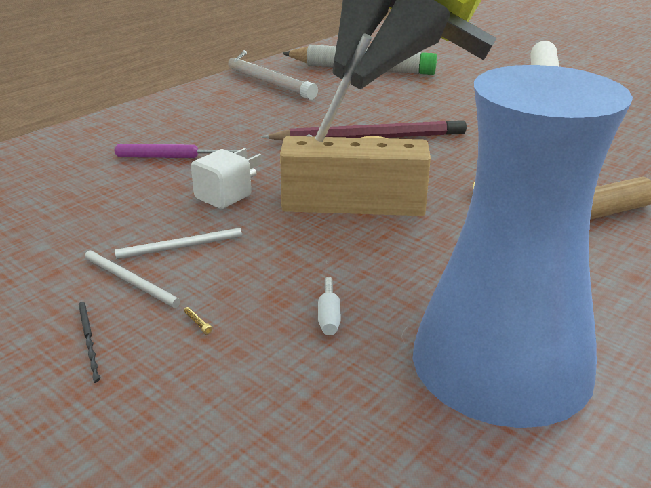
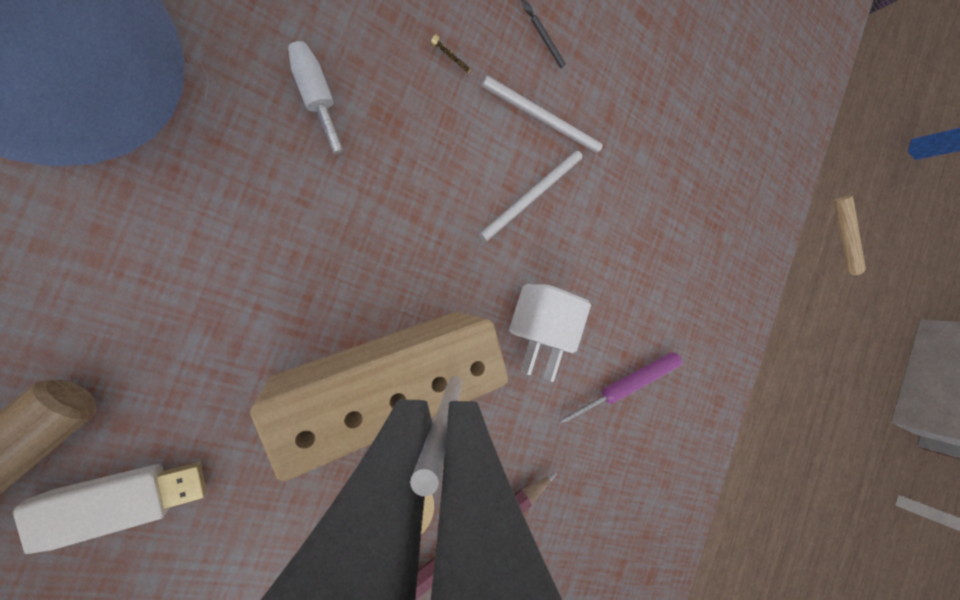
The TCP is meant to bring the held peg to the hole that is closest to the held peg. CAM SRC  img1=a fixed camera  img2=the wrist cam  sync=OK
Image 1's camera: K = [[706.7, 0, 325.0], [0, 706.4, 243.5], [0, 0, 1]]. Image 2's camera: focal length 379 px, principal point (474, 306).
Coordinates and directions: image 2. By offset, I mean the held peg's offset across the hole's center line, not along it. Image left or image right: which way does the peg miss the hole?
Image right

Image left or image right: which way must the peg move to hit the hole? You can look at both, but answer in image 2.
Image left

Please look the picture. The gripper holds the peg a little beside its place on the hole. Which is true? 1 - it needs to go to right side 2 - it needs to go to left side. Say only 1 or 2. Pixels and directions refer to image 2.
2

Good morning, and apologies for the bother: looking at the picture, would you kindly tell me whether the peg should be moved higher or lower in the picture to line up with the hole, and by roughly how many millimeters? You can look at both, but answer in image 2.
Lower, by 0.7 mm

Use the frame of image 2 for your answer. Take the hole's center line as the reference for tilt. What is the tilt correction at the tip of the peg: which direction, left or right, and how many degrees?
Left, 23°

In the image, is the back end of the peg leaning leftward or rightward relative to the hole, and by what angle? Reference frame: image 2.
Leftward, 23°

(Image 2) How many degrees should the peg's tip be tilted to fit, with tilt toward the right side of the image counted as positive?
-23°
